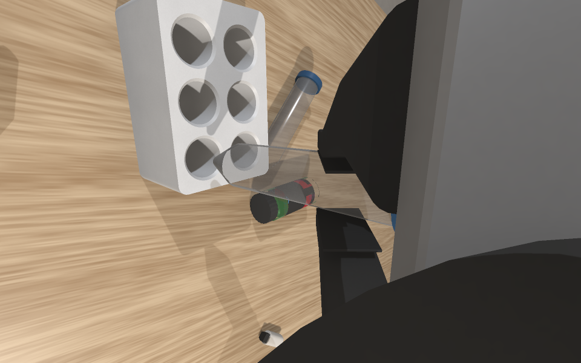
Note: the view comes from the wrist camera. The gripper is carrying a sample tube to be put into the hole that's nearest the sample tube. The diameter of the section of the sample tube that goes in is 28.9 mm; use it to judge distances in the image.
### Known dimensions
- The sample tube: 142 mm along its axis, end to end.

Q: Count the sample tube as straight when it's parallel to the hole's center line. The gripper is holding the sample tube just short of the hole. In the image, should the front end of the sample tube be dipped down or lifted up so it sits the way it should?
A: up
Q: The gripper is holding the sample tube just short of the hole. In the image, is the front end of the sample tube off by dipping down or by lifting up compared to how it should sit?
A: down
